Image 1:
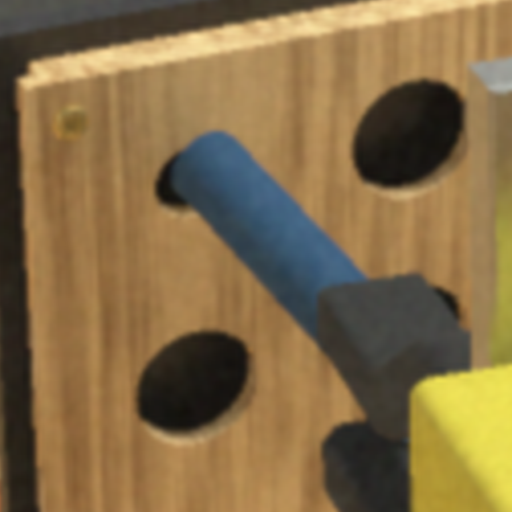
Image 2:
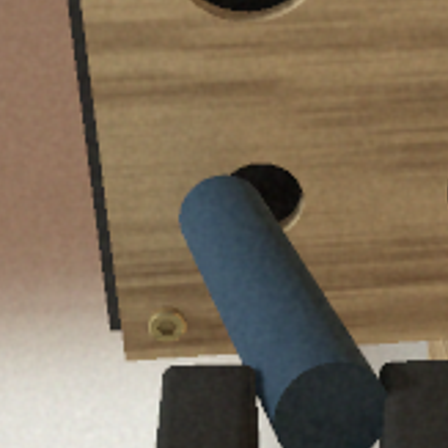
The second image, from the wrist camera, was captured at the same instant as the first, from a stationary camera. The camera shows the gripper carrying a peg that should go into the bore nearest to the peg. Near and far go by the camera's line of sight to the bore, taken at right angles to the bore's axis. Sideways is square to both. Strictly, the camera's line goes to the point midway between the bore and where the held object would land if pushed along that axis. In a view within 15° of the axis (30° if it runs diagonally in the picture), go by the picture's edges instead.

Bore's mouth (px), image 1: (191, 182)
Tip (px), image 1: (205, 164)
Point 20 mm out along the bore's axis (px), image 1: (249, 260)
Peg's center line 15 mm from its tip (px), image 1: (269, 233)
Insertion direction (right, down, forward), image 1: [-0.31, -0.37, 0.87]
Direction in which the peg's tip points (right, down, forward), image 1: [-0.48, -0.48, 0.74]
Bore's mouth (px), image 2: (260, 201)
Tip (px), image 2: (222, 216)
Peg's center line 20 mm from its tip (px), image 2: (259, 283)
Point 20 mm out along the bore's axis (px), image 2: (271, 299)
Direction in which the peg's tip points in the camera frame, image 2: [-0.26, -0.42, 0.87]
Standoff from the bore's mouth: 3.8 mm
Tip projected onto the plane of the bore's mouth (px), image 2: (221, 199)
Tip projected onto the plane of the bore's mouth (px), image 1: (195, 150)
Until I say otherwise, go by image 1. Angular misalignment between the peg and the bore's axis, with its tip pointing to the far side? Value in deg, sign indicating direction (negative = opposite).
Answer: -13
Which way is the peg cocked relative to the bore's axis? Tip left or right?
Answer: Left
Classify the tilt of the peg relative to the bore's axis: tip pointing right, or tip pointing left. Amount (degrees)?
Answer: Left, 4°
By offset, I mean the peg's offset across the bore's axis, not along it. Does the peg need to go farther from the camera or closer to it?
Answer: Farther from the camera, by 3.5 mm.
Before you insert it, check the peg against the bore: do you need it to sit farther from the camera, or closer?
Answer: Farther
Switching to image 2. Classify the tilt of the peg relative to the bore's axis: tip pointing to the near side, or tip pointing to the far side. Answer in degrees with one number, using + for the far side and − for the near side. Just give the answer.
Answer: 10
